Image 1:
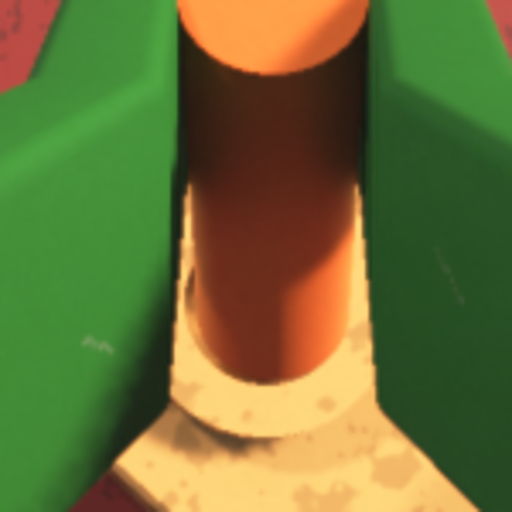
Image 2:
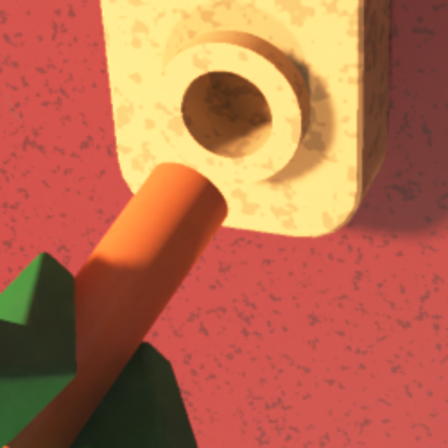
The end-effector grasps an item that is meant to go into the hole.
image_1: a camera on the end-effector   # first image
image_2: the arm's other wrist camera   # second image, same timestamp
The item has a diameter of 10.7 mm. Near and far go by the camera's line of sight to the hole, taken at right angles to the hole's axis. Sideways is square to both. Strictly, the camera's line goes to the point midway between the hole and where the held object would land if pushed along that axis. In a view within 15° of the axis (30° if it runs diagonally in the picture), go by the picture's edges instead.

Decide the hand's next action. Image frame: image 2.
Swing the item's back end 21.8° toward the camera, pivoting on its tip. Shift the item 2.4 mm left and 1.7 mm away from the camera. Then push it straight in.
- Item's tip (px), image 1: (273, 309)
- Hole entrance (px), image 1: (266, 301)
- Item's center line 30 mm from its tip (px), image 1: (273, 90)
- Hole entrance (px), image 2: (226, 115)
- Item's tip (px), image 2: (189, 193)
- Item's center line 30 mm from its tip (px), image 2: (55, 383)
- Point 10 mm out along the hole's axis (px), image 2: (198, 150)
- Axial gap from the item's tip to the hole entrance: 20.4 mm
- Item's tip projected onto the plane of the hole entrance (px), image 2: (246, 117)
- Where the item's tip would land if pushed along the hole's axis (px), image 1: (241, 329)
